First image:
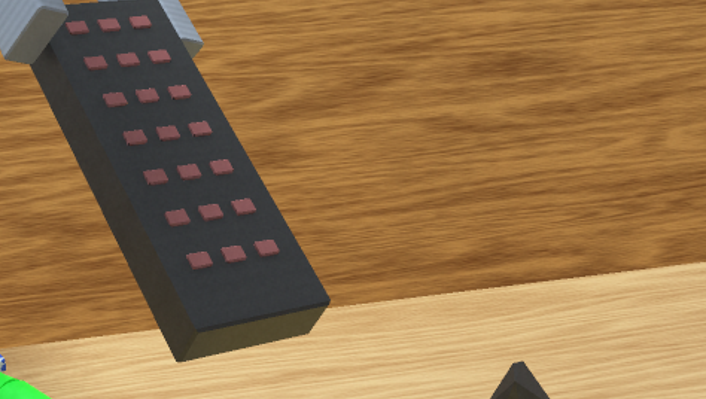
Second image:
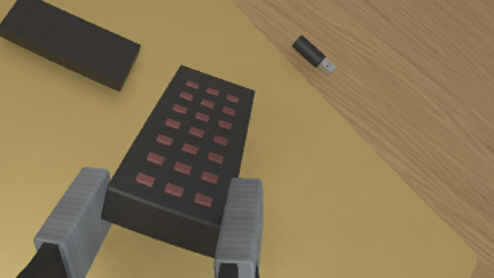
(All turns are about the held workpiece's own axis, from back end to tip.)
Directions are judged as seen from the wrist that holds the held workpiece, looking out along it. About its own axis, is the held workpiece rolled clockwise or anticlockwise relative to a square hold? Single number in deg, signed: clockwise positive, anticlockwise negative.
19.1

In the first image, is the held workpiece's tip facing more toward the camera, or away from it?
toward
